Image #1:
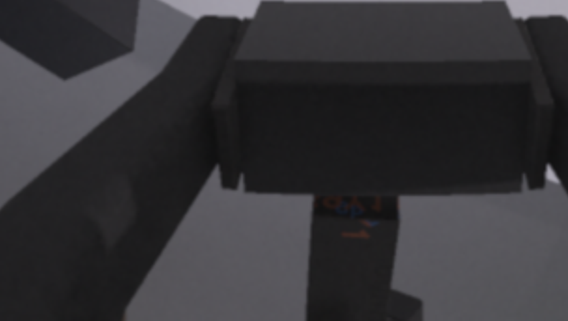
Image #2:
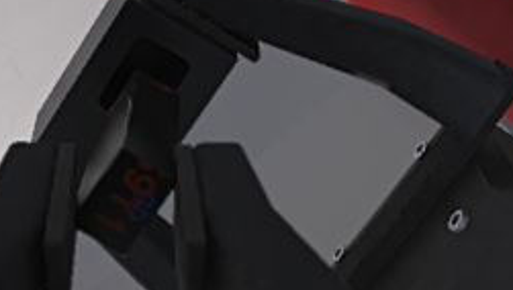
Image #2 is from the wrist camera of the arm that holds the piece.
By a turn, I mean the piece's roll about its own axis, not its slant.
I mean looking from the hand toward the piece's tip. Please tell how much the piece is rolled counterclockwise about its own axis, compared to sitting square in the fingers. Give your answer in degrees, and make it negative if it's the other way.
-32

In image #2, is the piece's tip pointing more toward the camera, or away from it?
Away

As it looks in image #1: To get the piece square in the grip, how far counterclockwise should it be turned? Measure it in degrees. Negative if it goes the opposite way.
-32

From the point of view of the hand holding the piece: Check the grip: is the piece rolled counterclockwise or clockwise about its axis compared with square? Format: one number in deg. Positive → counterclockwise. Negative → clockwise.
-32

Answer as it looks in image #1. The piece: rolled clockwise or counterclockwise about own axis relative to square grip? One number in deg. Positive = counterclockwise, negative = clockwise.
32
